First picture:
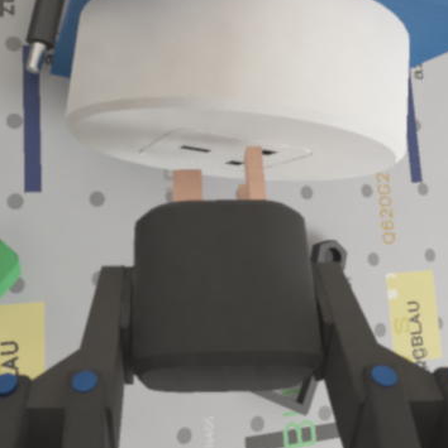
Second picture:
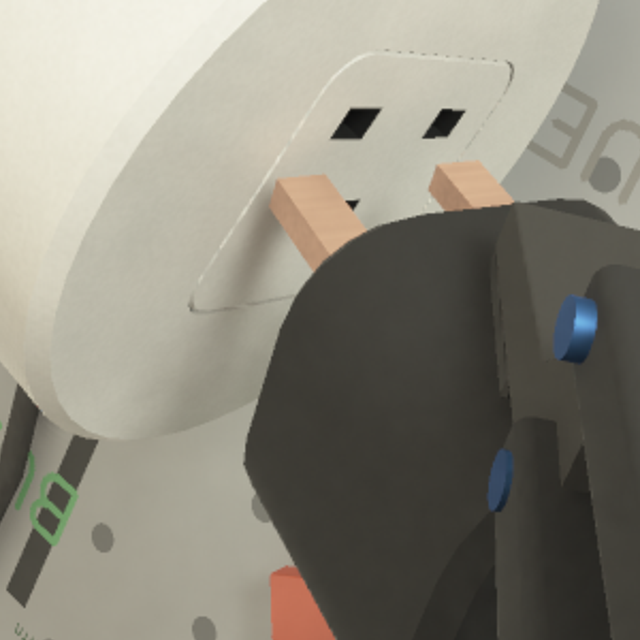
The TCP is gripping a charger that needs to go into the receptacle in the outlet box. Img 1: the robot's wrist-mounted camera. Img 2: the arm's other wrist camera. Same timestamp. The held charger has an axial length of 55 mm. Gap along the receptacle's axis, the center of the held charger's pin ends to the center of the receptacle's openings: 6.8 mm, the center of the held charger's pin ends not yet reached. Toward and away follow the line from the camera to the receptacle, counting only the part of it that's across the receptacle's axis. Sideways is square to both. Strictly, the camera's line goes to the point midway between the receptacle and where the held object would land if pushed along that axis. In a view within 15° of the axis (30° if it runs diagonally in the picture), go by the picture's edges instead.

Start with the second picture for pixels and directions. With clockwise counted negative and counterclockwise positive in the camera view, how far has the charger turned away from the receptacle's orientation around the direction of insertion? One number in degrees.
+19°
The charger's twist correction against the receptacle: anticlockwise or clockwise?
The twist correction is clockwise.
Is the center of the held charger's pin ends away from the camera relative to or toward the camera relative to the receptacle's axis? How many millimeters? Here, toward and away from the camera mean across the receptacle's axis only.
4.6 mm toward
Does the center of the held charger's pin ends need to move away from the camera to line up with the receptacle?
Yes
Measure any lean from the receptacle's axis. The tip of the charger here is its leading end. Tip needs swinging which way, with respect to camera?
Toward the camera.
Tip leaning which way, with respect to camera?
Away from the camera.
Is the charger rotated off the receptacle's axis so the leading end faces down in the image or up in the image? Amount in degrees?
7° up
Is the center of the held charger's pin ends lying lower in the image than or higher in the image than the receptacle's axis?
Lower
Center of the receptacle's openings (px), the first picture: [219, 153]
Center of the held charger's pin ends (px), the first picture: [214, 171]
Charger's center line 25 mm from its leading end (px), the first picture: [218, 257]
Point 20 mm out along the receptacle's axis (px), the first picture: [213, 221]
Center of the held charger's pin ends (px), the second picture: [355, 241]
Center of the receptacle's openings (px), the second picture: [363, 182]
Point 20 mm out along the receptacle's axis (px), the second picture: [472, 285]
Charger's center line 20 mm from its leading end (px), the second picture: [436, 352]
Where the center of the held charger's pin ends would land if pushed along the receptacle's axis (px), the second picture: [319, 206]
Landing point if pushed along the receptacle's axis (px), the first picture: [216, 147]
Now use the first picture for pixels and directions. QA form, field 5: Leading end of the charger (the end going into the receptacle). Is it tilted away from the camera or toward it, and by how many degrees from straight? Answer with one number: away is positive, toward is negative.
18°
